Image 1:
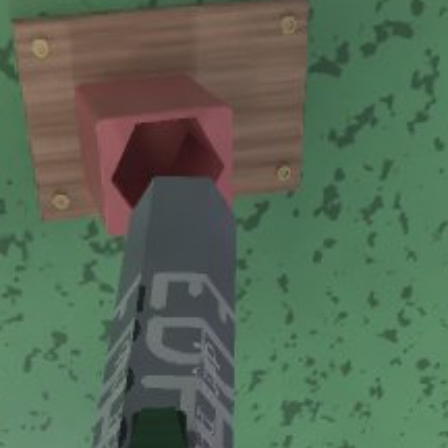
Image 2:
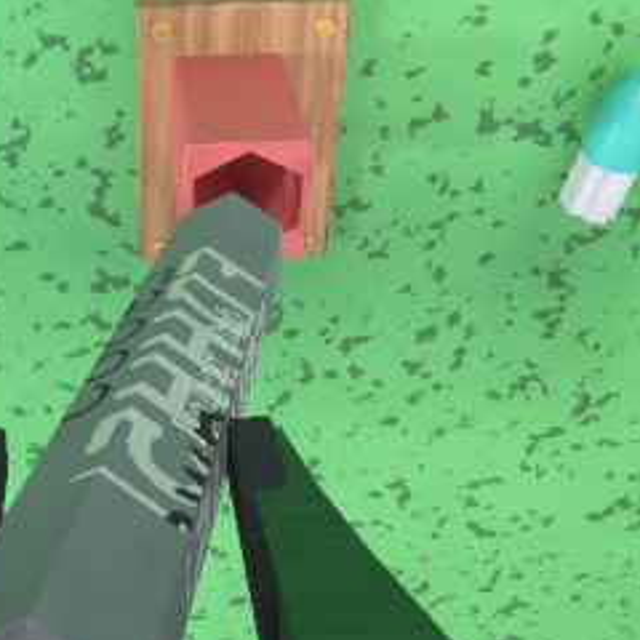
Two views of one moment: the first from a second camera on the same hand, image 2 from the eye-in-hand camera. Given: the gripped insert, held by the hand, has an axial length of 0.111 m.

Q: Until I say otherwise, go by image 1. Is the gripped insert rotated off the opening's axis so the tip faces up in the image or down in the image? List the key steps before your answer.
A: Tip at (183, 214)
30 mm back along its center line: (173, 319)
If it were straight, that would be at (227, 273)
The difference has a component of 47.1 px down in the image
At about 5.38 px/mm, that's 47.1 / 5.38 = 8.8 mm
Its back end leans asin(8.8 / 30) = 17° that way, so its tip points up in the image
Answer: Up
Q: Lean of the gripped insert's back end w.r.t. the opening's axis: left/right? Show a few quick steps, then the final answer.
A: Tip at (183, 214)
30 mm back along its center line: (173, 319)
If it were straight, that would be at (227, 273)
The difference has a component of 48.4 px left
At about 5.71 px/mm, that's 48.4 / 5.71 = 8.5 mm
Its back end leans asin(8.5 / 30) = 16° that way, so its tip points right
Answer: Left
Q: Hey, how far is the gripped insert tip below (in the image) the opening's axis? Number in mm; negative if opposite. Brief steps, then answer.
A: Tip at (183, 214), opening at (168, 173)
Gap along the axis ≈ 12.7 mm
Pushed straight in, it lands at (168, 194)
Its miss has a component of 21.5 px down in the image
Scale that way ≈ 4.72 px/mm
Offset = 21.5 / 4.72 = 4.6 mm
Answer: 4.6
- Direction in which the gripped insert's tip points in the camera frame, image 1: [0.07, -0.77, 0.64]
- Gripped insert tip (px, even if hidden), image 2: (232, 244)
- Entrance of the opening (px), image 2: (247, 203)
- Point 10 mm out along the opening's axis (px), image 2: (254, 235)
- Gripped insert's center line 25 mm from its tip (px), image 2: (208, 300)
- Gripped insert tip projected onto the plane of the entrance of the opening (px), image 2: (224, 203)
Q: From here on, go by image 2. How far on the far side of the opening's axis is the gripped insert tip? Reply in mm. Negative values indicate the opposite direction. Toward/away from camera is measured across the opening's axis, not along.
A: -1.1
